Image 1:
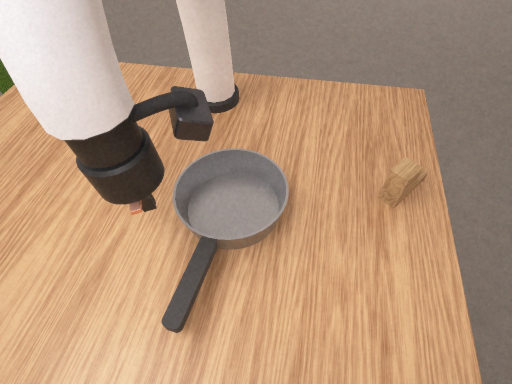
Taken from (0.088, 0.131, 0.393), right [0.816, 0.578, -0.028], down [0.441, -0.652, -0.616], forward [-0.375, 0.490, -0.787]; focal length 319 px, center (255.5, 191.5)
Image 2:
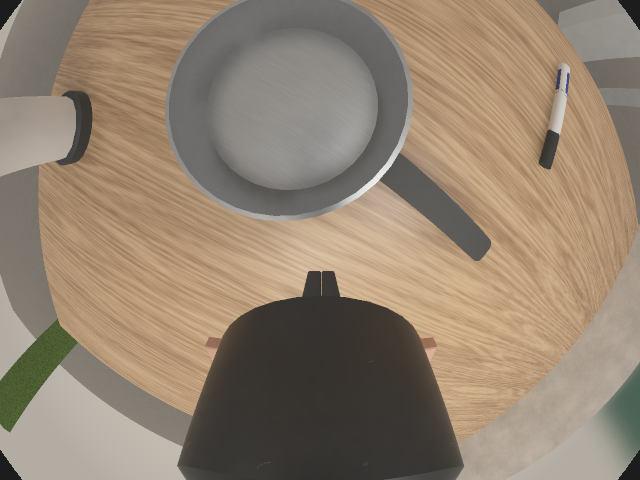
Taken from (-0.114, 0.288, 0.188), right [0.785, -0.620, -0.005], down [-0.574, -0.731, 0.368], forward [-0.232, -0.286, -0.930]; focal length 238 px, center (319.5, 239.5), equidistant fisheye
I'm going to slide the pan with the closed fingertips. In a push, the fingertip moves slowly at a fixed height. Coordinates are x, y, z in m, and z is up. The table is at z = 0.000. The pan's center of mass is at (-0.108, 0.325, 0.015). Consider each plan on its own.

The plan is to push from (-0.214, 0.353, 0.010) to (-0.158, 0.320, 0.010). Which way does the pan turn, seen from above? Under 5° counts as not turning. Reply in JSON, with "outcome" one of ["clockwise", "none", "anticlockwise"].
{"outcome": "anticlockwise"}

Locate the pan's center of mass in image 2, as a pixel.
(294, 106)

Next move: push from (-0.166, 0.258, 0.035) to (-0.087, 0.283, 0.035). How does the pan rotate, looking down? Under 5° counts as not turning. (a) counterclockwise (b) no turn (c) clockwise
a

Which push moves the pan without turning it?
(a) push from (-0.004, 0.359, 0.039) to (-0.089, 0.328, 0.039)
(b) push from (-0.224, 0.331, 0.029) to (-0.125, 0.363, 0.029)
(a)

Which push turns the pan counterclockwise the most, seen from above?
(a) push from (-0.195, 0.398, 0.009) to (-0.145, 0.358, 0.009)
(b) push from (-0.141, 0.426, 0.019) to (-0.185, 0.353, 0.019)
(b)

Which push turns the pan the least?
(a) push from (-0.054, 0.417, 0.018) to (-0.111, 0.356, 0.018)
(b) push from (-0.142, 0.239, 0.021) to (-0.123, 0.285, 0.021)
(b)
